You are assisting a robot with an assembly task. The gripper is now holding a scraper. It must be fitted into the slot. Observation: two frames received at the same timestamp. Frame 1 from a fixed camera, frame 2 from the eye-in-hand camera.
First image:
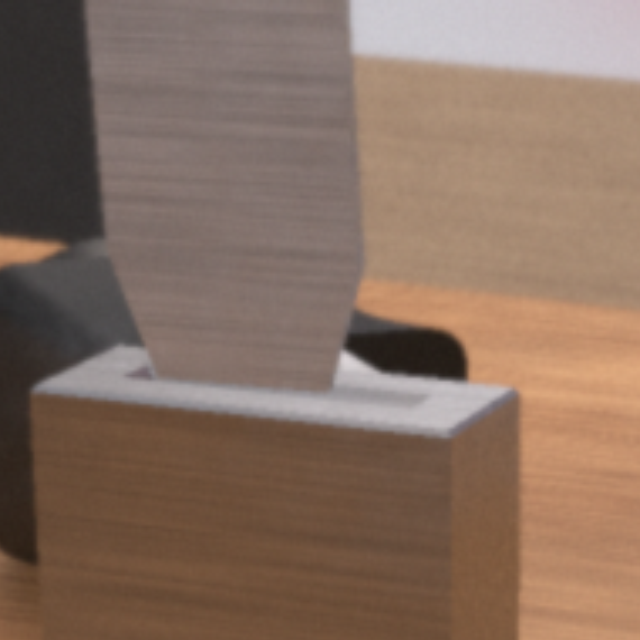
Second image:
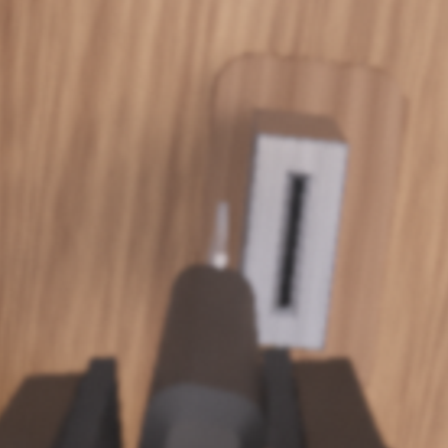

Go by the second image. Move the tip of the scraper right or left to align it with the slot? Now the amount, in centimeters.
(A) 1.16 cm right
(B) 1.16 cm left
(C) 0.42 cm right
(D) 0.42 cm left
A

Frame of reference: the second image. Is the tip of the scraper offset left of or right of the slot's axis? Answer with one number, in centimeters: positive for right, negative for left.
-1.16

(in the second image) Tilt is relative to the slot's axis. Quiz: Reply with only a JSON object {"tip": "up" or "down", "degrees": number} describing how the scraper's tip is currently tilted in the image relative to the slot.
{"tip": "down", "degrees": 3}

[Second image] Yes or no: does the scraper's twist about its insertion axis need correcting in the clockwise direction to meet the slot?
No

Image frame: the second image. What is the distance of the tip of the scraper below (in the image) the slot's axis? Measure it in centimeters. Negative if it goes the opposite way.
0.15

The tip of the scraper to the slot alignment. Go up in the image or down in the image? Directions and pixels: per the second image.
up
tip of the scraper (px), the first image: [243, 384]
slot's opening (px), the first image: [277, 386]
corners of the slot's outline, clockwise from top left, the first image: [140, 375], [153, 368], [415, 397], [403, 404]
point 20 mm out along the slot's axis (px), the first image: [270, 81]
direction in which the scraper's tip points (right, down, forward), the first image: [0.01, 0.92, 0.39]
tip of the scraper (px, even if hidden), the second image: [210, 259]
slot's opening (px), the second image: [291, 245]
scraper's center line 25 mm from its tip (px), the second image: [208, 287]
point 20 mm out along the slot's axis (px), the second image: [297, 272]
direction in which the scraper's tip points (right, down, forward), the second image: [-0.02, -0.26, 0.97]
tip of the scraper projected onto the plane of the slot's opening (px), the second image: [210, 256]
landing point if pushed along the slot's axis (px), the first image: [244, 430]
